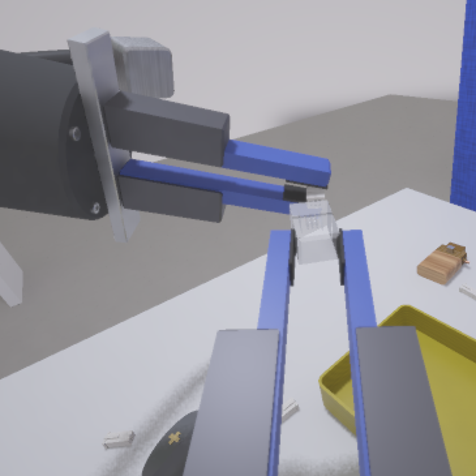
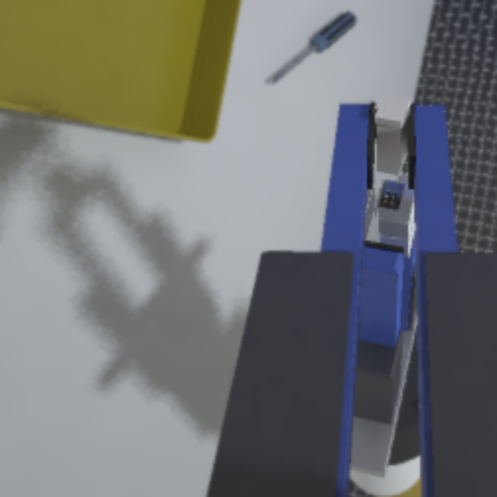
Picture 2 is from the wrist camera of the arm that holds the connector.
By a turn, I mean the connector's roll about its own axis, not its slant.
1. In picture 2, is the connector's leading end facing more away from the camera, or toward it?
away
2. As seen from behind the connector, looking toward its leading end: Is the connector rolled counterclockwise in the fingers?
no
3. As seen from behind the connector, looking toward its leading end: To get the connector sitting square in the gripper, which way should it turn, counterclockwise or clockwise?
counterclockwise
